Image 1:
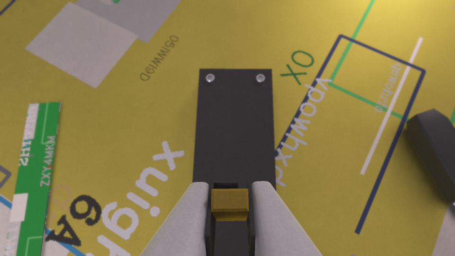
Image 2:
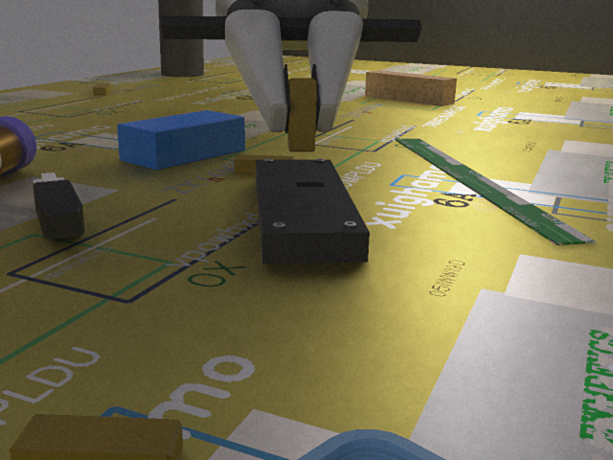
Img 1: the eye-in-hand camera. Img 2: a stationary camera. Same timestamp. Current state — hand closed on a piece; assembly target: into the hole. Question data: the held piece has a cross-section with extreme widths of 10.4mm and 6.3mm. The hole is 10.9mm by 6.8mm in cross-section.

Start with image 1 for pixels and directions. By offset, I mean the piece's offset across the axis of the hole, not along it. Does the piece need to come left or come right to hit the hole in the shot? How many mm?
Left, 2.9 mm

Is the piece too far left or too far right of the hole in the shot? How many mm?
Right, 2.9 mm

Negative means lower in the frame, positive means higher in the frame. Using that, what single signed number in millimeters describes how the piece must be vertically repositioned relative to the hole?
+9.8 mm

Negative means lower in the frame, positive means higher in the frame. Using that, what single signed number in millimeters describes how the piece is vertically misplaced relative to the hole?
-9.8 mm

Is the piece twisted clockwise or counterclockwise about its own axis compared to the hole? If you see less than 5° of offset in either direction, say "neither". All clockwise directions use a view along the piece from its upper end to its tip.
neither
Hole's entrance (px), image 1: (224, 190)
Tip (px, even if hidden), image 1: (231, 211)
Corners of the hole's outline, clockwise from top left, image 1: (211, 182), (238, 182), (238, 199), (211, 198)
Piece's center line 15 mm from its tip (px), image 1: (230, 206)
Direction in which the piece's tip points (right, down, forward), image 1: [0.03, 0.37, 0.93]
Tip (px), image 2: (301, 150)
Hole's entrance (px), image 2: (310, 184)
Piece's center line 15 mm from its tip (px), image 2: (301, 113)
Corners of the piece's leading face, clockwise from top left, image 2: (289, 149), (311, 149), (312, 151), (290, 152)
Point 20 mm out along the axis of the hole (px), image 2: (311, 134)
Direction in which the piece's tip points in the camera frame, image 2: [-0.02, 0.95, 0.33]
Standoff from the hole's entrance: 11.5 mm
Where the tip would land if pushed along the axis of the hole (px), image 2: (300, 178)
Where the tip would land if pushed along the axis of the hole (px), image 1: (231, 215)
